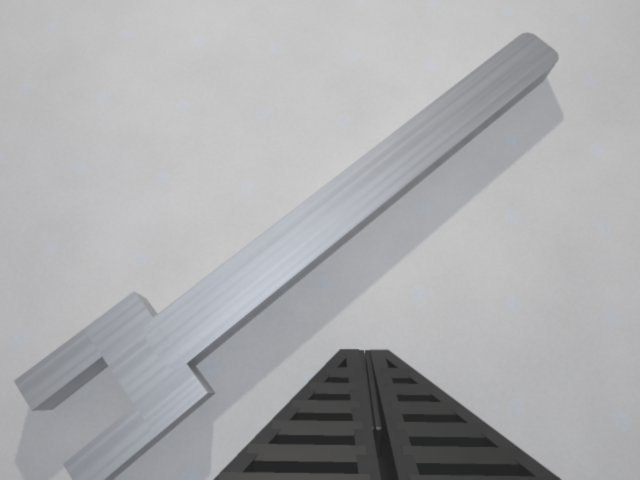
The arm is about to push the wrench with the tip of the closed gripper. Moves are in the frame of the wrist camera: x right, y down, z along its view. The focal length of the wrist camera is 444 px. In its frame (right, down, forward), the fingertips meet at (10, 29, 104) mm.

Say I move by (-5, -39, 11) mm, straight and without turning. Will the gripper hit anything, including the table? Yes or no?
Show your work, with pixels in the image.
Path of the gripper's tip: (363, 362) to (340, 200)
Height above the table: 4 mm to 7 mm
After 25 mm, a finger hits the wrench at (327, 248).
Answer: Yes

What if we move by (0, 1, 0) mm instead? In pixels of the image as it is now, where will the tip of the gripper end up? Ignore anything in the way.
(363, 367)
